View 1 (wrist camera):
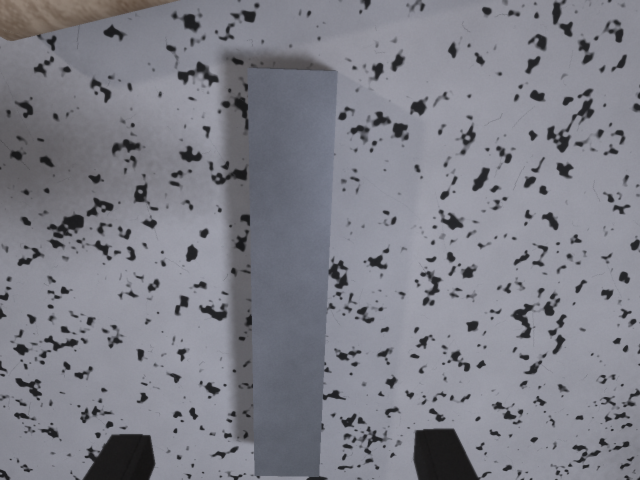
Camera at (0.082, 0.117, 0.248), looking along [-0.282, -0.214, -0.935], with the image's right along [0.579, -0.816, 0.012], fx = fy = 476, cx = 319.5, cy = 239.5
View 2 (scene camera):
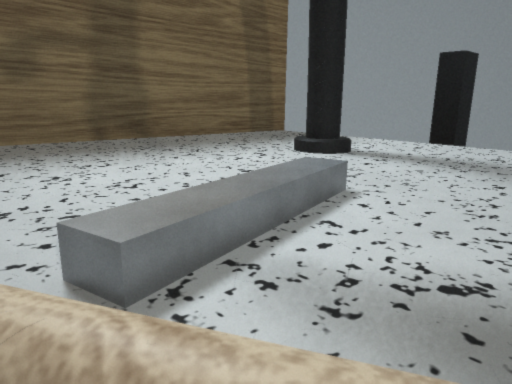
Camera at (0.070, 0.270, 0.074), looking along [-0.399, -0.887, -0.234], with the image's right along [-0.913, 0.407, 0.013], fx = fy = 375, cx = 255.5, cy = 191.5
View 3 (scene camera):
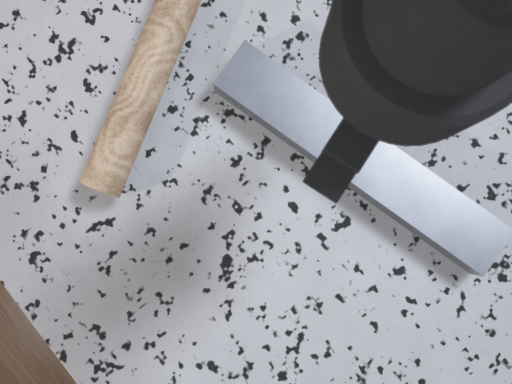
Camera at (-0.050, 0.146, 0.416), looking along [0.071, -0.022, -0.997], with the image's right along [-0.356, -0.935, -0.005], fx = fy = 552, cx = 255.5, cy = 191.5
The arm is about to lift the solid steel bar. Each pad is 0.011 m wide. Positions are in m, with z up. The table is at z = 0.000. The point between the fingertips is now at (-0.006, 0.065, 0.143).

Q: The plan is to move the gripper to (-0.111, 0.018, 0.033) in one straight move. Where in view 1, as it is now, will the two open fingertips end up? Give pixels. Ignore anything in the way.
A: (197, 457) and (323, 454)

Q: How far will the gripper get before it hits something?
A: All the way

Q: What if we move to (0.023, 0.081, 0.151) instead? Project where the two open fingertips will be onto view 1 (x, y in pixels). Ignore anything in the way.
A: (142, 368) and (445, 363)

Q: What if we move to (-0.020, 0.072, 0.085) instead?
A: (168, 353) and (350, 350)

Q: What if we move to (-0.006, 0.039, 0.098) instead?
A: (253, 388) and (444, 385)
